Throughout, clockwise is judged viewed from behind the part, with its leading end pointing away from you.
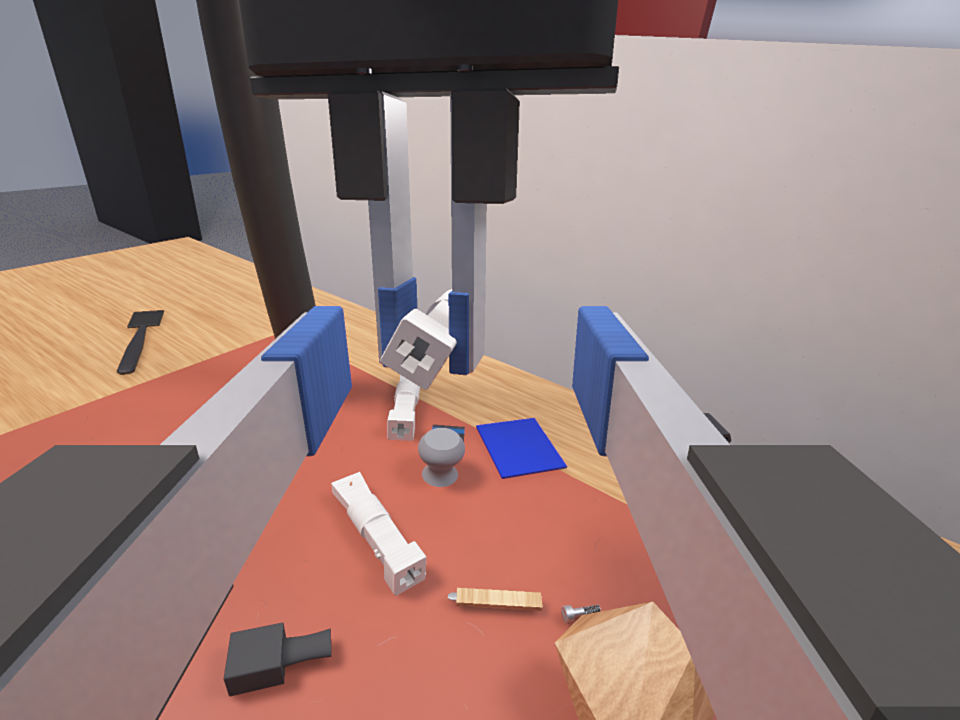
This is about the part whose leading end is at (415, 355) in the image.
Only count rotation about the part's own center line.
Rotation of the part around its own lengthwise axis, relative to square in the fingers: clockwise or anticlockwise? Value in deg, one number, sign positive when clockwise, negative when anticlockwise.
-30
